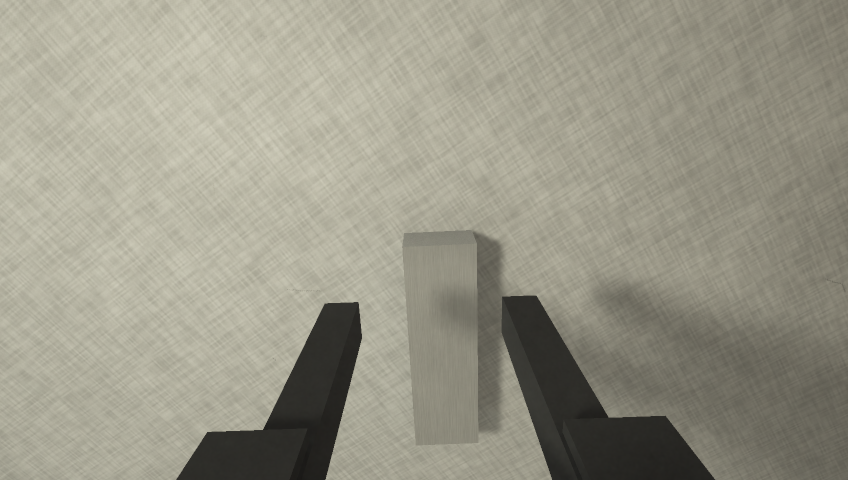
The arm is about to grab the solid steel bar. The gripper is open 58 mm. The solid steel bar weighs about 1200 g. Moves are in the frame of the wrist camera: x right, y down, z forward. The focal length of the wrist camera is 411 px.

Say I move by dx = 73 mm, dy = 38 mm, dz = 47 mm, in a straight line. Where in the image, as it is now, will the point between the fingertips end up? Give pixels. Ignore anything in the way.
(567, 371)

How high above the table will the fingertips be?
58 mm

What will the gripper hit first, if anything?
Nothing

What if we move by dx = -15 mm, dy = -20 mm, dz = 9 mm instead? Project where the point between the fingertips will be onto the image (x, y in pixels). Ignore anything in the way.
(395, 266)

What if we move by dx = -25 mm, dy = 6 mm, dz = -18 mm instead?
(364, 342)

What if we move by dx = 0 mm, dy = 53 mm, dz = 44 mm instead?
(429, 401)

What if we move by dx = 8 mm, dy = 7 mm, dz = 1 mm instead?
(450, 333)
